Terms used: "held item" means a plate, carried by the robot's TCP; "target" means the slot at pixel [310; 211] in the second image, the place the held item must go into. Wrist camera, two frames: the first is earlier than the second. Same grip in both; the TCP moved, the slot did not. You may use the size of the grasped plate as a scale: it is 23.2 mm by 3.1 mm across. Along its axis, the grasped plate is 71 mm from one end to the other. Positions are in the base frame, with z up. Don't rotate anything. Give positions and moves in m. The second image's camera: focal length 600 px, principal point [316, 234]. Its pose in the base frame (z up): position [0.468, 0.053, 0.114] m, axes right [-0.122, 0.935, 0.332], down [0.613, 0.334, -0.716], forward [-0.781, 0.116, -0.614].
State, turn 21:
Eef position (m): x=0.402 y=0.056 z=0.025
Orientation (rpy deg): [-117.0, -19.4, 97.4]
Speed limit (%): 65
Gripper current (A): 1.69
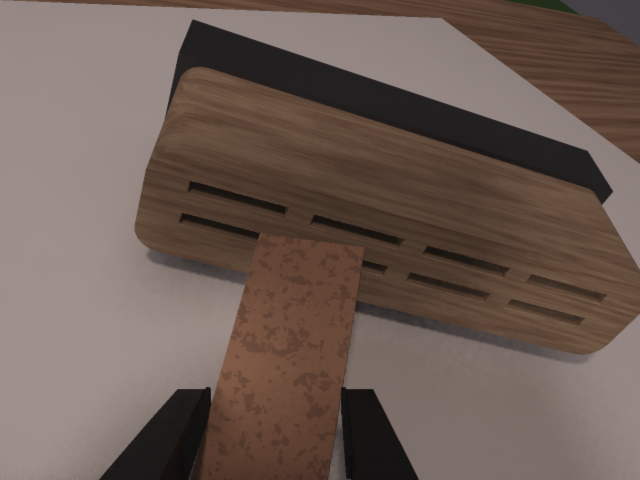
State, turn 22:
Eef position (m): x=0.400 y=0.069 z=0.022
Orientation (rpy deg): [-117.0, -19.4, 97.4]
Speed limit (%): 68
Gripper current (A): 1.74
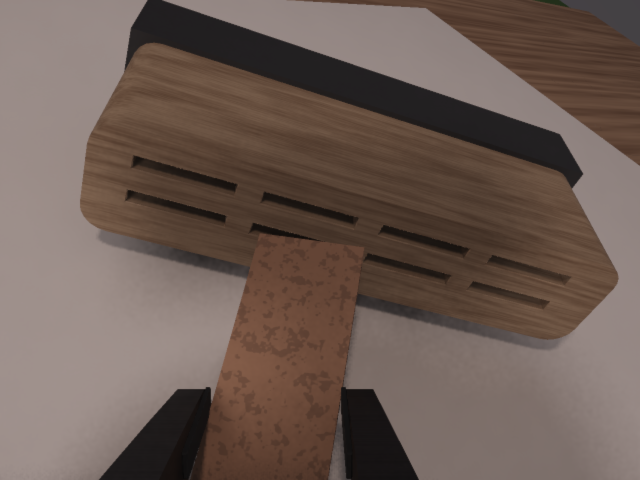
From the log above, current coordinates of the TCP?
x=0.400 y=0.069 z=0.022

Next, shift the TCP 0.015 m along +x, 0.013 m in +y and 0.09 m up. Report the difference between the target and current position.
x=0.015 y=0.013 z=0.090

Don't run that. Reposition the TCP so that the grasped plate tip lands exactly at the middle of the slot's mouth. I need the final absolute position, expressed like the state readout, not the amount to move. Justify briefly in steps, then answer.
Now at x=0.400 y=0.069 z=0.022
Move by x=-0.013 y=-0.002 z=-0.001
x: 0.400 - 0.013 = 0.387
y: 0.069 - 0.002 = 0.067
z: 0.022 - 0.001 = 0.021
=> x=0.387 y=0.067 z=0.021
